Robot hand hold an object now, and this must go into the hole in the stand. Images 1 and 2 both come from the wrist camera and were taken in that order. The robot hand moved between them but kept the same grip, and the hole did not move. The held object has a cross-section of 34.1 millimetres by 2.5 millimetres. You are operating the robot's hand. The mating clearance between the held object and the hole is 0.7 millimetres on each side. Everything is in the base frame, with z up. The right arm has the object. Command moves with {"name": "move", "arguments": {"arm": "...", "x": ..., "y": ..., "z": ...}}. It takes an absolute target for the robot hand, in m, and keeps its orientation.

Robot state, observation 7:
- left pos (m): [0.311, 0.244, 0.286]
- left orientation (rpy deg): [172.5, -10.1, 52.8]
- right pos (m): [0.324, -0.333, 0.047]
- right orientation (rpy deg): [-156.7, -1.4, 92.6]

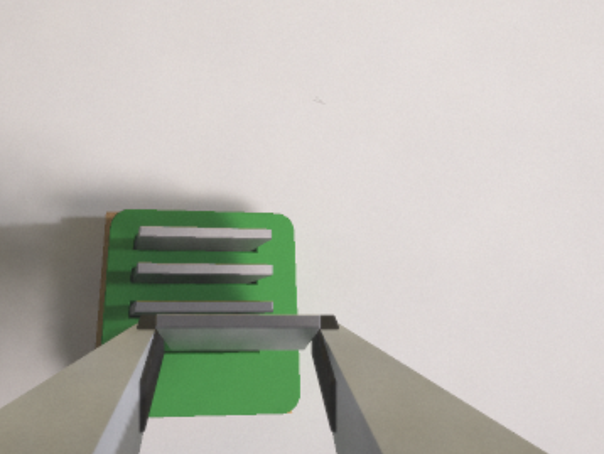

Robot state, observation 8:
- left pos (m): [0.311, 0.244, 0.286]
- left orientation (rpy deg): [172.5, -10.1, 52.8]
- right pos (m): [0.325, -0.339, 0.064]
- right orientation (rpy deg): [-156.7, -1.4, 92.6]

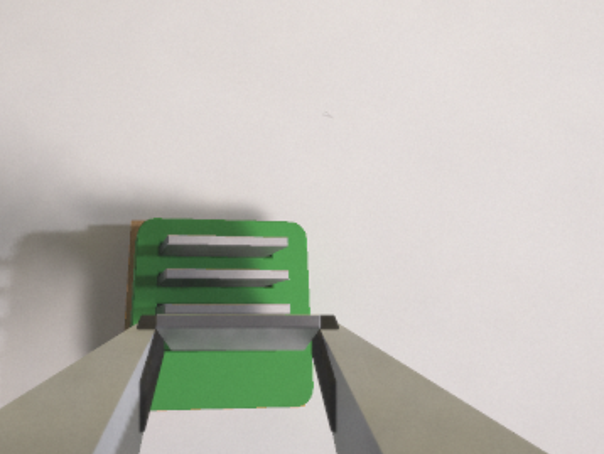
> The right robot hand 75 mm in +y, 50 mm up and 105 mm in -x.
{"name": "move", "arguments": {"arm": "right", "x": 0.220, "y": -0.264, "z": 0.114}}
